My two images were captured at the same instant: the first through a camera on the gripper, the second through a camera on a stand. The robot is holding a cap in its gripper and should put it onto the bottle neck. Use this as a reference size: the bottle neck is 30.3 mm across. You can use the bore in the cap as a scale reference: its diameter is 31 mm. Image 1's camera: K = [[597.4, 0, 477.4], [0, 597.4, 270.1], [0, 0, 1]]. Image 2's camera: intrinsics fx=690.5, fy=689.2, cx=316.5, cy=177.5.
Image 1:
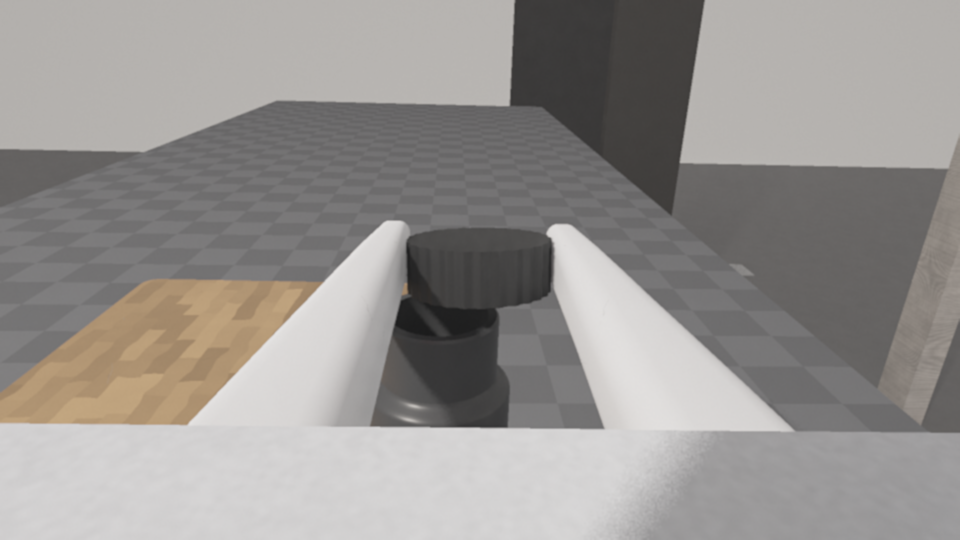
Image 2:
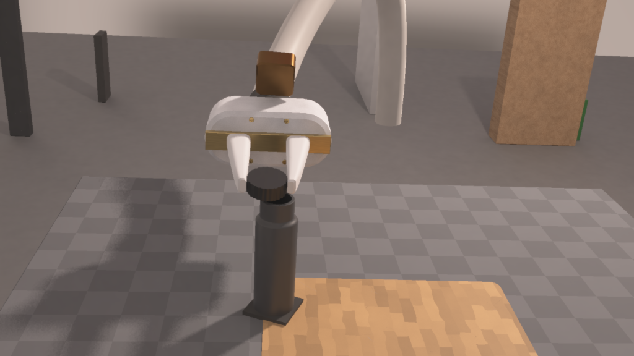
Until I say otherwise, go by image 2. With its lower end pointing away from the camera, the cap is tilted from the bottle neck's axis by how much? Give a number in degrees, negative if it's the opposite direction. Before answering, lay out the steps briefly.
If it were straight, the cap would be seen about 66° from end-on
It's seen about 57° from end-on
Its top leans 66 - 57 = 9° nearer to the camera, so its lower end points further from the camera
=> 9

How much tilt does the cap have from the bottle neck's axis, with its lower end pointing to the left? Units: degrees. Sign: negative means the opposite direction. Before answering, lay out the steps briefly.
Lower end at (266, 189)
10 mm back along its center line: (267, 180)
If it were straight, that would be at (266, 179)
The difference has a component of 0.4 px to the right
At about 1.18 px/mm, that's 0.4 / 1.18 = 0.3 mm
Its top leans asin(0.3 / 10) = 2° that way, so its lower end points to the left
=> 2
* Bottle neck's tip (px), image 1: (438, 312)
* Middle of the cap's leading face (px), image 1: (479, 288)
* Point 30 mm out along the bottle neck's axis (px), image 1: (439, 195)
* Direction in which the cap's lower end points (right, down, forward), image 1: [0.01, 0.98, 0.22]
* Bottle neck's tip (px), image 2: (277, 198)
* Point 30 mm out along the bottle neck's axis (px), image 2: (278, 165)
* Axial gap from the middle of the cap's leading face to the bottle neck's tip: 7.0 mm
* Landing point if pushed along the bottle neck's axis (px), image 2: (266, 197)
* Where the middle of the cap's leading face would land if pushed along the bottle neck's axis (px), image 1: (478, 314)
